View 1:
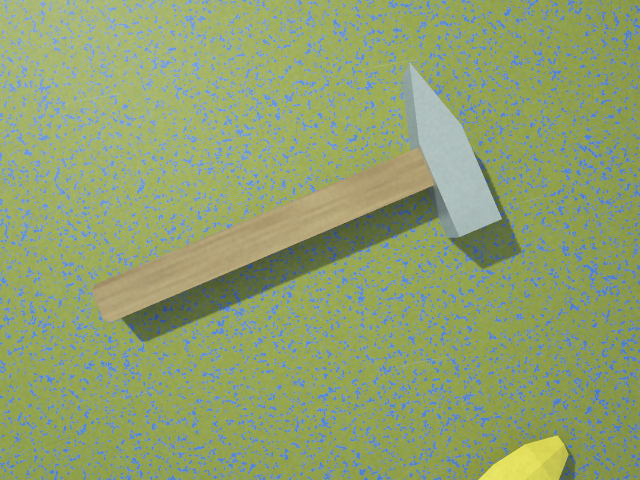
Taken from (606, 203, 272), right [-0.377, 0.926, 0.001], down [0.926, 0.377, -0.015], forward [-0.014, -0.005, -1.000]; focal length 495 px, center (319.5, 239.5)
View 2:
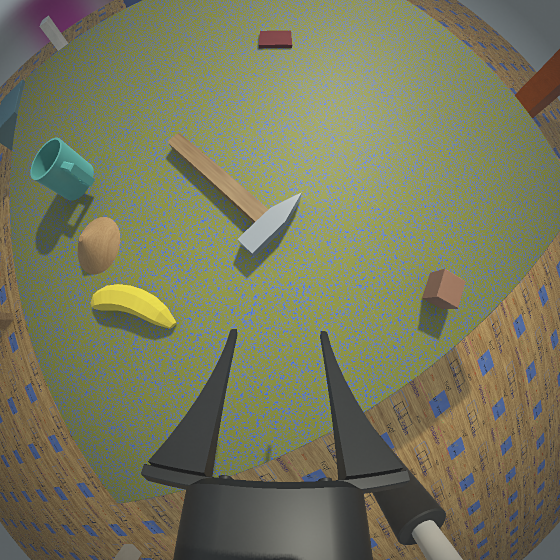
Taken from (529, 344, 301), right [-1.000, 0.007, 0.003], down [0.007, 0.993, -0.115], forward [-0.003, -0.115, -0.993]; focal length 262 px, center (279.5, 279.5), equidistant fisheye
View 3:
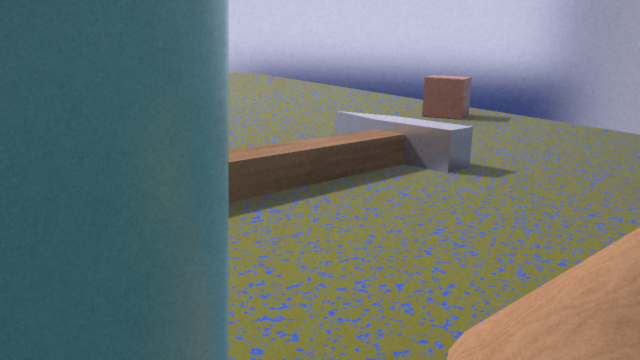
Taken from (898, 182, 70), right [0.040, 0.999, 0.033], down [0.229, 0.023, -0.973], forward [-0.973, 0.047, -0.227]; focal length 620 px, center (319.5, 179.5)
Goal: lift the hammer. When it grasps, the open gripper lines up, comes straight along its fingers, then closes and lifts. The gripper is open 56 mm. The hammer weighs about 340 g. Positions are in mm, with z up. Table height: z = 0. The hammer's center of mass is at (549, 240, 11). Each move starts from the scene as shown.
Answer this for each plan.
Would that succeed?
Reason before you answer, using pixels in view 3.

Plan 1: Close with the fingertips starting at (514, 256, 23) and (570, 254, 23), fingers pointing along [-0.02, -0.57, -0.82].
Open fingertips: (410, 115) and (425, 128)
Their height above the table: 23 mm
Way in: clear.
The fingers overlap it by 2 mm from their tips.
They meet a corner or a slope.
That's too steep for friction to hold.
Answer: No.

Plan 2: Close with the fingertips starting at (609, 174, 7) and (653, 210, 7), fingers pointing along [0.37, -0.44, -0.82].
Open fingertips: (273, 171) and (357, 195)
Their height above the table: 7 mm
Way in: a finger hits the hammer at (290, 146).
Answer: No.
